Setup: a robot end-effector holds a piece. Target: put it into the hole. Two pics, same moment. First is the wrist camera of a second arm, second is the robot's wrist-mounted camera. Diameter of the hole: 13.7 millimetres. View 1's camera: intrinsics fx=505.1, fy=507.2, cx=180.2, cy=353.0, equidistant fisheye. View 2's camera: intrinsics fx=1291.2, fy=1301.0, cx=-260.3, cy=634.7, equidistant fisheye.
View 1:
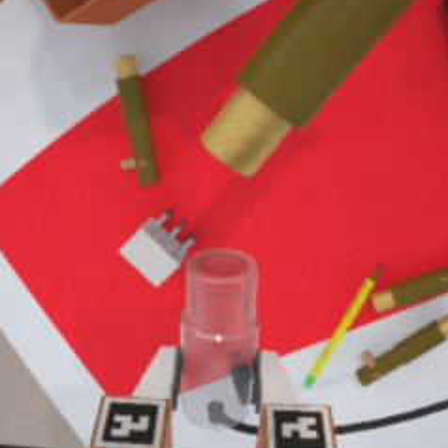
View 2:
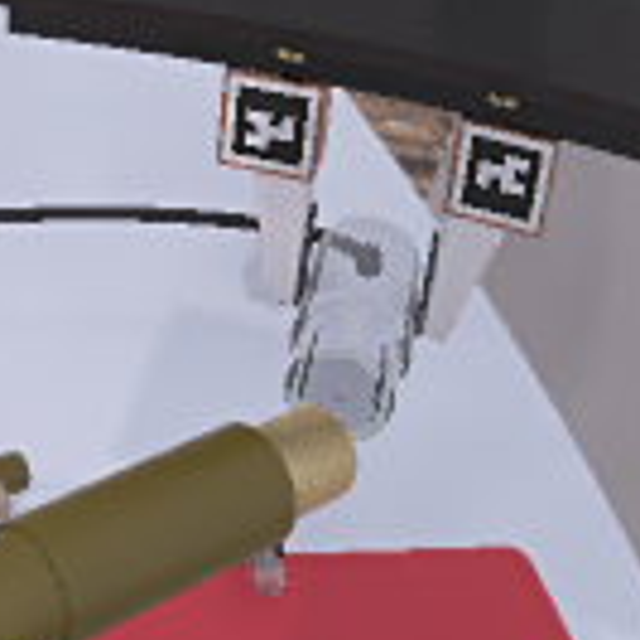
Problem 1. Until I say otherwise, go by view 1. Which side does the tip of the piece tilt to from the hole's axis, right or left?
Left

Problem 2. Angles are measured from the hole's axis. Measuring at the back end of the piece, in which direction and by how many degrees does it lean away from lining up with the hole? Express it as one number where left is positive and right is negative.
-34.9°

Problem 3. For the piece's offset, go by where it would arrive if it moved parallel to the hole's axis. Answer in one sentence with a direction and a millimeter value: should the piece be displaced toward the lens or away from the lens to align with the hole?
It should be displaced 9 mm away from the lens.

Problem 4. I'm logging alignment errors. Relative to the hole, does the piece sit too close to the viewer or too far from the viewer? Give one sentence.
It sits too close to the viewer.

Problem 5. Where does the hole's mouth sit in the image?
[222, 263]

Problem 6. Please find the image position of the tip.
[226, 157]

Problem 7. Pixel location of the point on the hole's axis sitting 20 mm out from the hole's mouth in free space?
[225, 189]

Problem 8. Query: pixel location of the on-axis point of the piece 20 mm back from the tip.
[285, 83]

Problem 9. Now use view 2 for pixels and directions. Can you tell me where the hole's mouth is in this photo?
[339, 395]

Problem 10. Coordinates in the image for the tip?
[323, 450]

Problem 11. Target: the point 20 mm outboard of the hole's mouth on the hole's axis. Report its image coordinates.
[322, 463]

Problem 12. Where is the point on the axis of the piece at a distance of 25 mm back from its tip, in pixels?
[192, 513]

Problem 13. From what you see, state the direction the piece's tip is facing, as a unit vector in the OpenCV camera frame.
[0.89, -0.39, 0.25]

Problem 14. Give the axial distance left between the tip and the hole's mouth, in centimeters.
3.1

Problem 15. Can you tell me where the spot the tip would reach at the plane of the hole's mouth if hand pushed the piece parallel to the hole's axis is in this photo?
[349, 344]

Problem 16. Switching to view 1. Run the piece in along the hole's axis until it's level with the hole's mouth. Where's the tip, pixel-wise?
[221, 282]
